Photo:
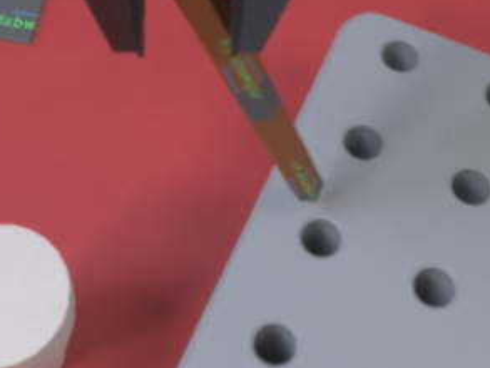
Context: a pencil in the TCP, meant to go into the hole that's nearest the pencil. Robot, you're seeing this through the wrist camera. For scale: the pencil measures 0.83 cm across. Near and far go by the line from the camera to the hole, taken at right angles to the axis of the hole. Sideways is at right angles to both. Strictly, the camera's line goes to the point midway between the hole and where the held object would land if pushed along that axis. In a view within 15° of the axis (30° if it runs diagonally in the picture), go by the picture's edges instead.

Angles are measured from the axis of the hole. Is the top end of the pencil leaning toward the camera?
Yes
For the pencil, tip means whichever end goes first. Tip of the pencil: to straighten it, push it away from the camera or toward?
Toward
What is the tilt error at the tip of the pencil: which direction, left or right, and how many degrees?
Right, 17°
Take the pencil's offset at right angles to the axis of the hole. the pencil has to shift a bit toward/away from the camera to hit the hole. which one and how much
toward, 7.2 mm
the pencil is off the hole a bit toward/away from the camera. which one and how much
away, 7.2 mm
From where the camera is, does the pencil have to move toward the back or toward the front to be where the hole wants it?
front
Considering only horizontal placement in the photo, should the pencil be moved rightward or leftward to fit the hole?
It should be moved rightward.
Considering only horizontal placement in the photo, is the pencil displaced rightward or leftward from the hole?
It's displaced leftward.
